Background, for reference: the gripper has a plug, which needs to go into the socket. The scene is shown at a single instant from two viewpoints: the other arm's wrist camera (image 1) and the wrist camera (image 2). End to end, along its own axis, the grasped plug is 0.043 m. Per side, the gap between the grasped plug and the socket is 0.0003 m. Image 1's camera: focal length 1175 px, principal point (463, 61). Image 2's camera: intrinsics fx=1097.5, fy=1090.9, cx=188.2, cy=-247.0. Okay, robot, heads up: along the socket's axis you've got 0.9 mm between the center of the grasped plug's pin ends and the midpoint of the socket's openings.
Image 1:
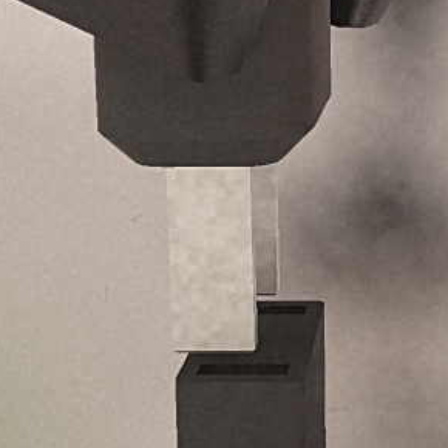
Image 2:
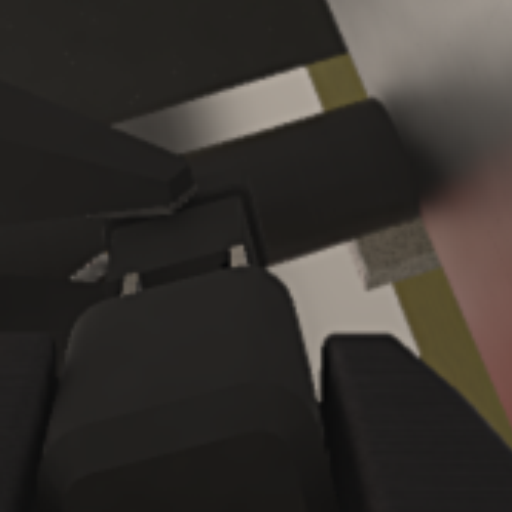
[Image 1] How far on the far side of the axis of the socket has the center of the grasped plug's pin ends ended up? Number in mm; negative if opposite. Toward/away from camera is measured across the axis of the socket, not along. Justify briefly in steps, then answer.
Image 1: tip at (230, 321), socket at (256, 337)
Image 2: tip at (190, 285), socket at (184, 304)
Let g be the gap along the axis, d the offset away from image 1's camera, and s the offset to the right in image 1
s ≈ -2.1 mm
In image 1 it looks 1.5 mm out along the axis: 0.93 g + 0.36 d = 1.5
In image 2 it looks 0.7 mm across the axis (right is positive): 0.91 d + 0.42 s = 0.7
Solving: g = 0.9 mm, d = 1.7 mm
Answer: 1.7
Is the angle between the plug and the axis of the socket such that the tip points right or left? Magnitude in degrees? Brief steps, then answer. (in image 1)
Tip at (230, 321)
10 mm back along its center line: (226, 204)
If it were straight, that would be at (227, 204)
The difference has a component of 1.0 px left
At about 12.42 px/mm, that's 1.0 / 12.42 = 0.1 mm
Its back end leans asin(0.1 / 10) = 1° that way, so its tip points right
Answer: 1° right
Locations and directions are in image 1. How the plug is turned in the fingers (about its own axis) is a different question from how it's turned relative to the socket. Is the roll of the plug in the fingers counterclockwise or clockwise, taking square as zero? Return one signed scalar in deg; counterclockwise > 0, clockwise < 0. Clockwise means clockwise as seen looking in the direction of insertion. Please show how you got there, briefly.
Across its tip, its midline runs from (192, 321) to (268, 320)
Square in the fingers, that would run from (195, 317) to (265, 324)
So it's rolled about 15° counterclockwise
Answer: 15
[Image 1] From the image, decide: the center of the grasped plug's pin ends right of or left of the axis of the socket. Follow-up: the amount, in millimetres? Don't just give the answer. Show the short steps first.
Tip at (230, 321), socket at (256, 337)
Gap along the axis ≈ 0.9 mm
Pushed straight in, it lands at (230, 331)
Its miss has a component of 25.3 px left
Scale that way ≈ 12.28 px/mm
Offset = 25.3 / 12.28 = 2.1 mm
Answer: 2.1 mm left
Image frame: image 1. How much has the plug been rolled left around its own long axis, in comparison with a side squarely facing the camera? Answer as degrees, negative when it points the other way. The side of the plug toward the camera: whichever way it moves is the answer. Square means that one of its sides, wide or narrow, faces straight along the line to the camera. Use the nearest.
11
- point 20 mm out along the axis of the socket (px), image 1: (251, 99)
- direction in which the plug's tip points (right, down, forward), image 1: [0.00, 0.99, 0.15]
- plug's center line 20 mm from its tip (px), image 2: (189, 372)
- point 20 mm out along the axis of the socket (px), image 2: (184, 395)
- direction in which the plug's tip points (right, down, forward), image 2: [0.01, 0.05, 1.00]
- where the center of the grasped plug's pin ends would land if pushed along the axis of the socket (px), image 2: (190, 282)
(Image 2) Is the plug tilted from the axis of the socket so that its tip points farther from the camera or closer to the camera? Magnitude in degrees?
0°
